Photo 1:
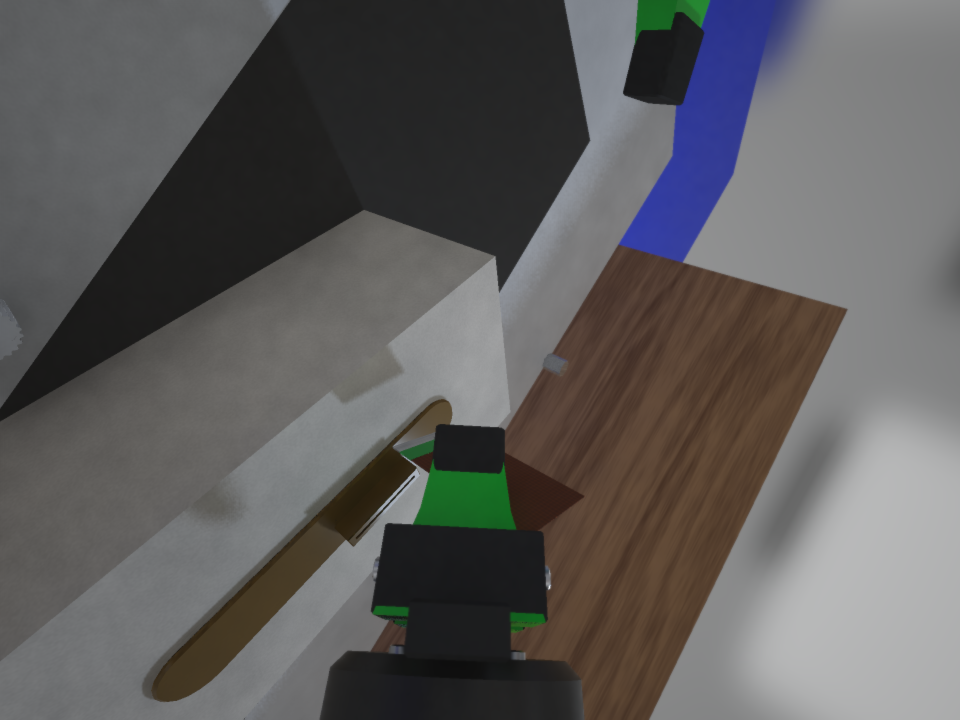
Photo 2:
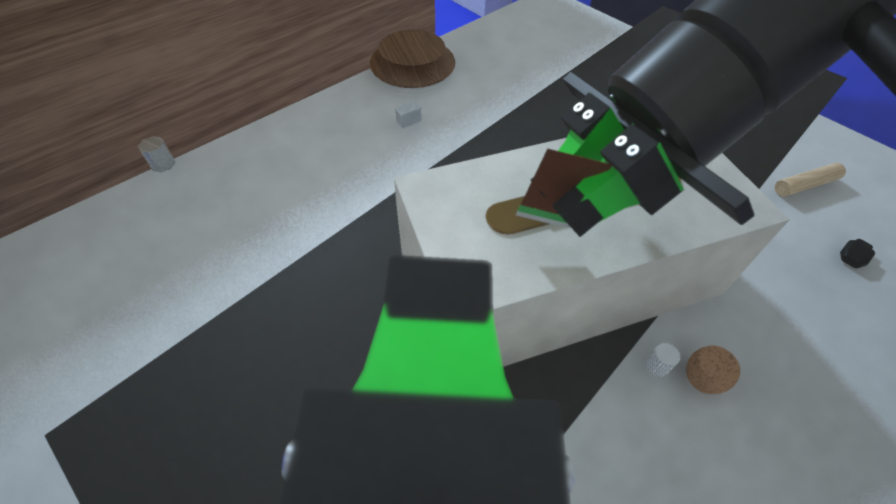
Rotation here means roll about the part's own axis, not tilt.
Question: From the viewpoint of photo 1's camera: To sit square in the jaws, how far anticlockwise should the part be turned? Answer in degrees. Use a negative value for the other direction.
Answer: 30
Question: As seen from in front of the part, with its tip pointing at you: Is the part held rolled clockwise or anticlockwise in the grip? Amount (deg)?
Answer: Anticlockwise, 30°
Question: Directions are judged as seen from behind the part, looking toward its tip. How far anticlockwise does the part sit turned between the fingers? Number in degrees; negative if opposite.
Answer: -30
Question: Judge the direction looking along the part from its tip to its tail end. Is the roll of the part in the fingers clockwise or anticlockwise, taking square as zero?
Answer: Anticlockwise
